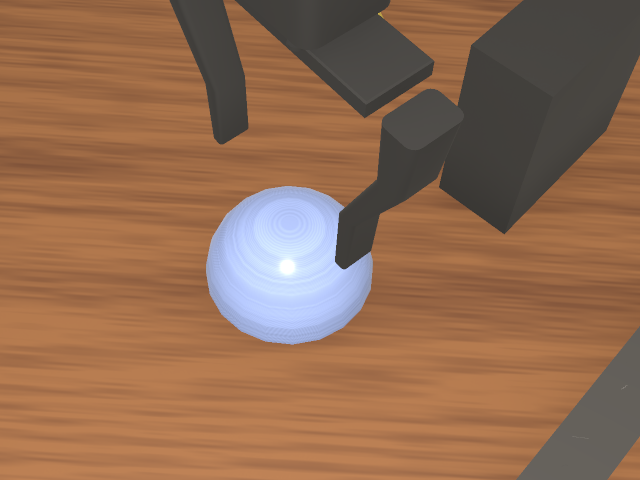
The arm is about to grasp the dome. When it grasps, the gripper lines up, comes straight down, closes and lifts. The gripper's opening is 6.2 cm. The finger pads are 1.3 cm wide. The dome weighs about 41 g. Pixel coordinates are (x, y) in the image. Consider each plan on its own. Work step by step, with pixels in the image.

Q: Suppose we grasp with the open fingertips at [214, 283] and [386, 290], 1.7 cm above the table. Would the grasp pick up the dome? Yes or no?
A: Way in: clear.
The fingers overlap it by 1.3 cm from their tips.
They meet a corner or a slope.
That's too steep for friction to hold.
Answer: No

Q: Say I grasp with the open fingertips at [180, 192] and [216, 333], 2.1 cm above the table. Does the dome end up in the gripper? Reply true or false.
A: Way in: clear.
Between the pads: nothing. They close 0.4 cm to the side of it.
Answer: false
